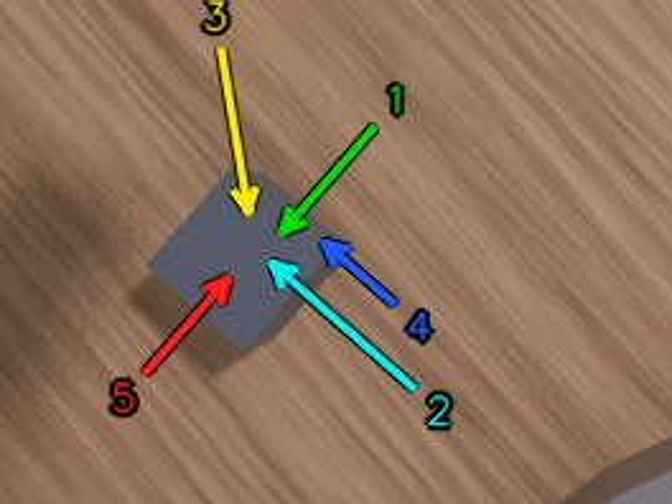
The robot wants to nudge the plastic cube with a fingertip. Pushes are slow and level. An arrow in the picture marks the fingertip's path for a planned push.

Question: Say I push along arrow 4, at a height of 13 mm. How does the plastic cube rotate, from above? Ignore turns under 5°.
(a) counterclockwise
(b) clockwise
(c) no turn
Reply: a
